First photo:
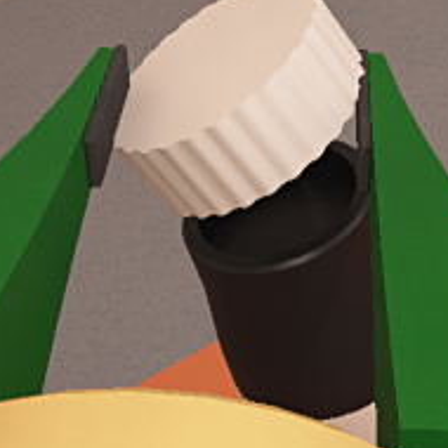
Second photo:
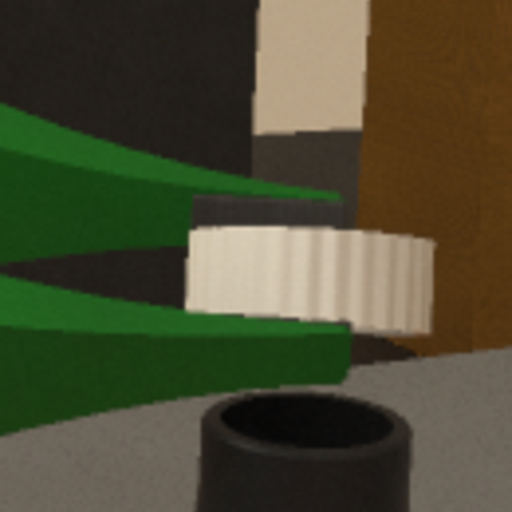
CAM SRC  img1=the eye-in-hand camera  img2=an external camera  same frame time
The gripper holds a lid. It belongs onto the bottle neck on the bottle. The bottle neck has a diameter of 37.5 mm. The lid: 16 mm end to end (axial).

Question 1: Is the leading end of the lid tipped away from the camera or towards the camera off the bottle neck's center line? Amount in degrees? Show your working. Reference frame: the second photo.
If it were straight, the lid would be seen about 75° from end-on
It's seen about 92° from end-on
Its upper end leans 92 - 75 = 17° away from the camera, so its leading end points towards the camera
=> 17° towards
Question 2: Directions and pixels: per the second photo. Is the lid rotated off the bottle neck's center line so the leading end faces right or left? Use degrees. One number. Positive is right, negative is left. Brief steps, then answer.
Leading end at (307, 328)
10 mm back along its center line: (309, 270)
If it were straight, that would be at (310, 272)
The difference has a component of 0.7 px left
At about 5.73 px/mm, that's 0.7 / 5.73 = 0.1 mm
Its upper end leans asin(0.1 / 10) = 1° that way, so its leading end points right
=> 1
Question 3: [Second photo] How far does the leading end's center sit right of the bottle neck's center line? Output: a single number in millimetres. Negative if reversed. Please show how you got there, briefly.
Leading end at (307, 328), bottle neck at (306, 420)
Gap along the axis ≈ 17.4 mm
Pushed straight on, it lands at (302, 424)
Its miss has a component of 4.3 px left
Scale that way ≈ 5.66 px/mm
Offset = 4.3 / 5.66 = 0.8 mm
=> -0.8
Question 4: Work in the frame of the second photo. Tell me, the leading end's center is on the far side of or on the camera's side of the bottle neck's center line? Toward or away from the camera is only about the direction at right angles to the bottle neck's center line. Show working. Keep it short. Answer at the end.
The second photo: leading end at (307, 328), bottle neck at (306, 420)
The first photo: leading end at (260, 124), bottle neck at (276, 197)
Let g be the gap along the axis, d the offset away from the second photo's camera, and s the offset to the right in the second photo
s ≈ -0.8 mm
In the second photo it looks 15.9 mm out along the axis: 0.95 g + 0.3 d = 15.9
In the first photo it looks 1.9 mm across the axis (right is positive): -0.95 d + 0.3 s = 1.9
Solving: g = 17.4 mm, d = -2.3 mm
=> Camera's side
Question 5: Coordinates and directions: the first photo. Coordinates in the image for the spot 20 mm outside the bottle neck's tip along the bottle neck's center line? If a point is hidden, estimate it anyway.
(244, 112)
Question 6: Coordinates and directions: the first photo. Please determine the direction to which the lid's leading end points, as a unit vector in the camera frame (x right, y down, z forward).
[0.53, 0.73, 0.44]
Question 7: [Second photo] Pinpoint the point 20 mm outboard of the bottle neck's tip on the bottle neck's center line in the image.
(312, 310)
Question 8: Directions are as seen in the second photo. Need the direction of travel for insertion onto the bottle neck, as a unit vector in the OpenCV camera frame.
[-0.04, 0.98, 0.17]
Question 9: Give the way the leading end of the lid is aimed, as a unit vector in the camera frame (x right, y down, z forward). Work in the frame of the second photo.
[-0.05, 0.99, -0.12]
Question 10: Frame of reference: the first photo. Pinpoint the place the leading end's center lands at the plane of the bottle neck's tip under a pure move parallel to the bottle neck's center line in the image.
(287, 197)
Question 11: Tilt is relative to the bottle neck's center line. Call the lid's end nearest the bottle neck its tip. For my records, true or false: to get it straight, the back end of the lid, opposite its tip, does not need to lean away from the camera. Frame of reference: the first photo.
True
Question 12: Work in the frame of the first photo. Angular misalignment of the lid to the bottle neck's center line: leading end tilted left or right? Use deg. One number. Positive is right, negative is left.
16
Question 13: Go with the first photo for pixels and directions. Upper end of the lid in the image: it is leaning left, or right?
left
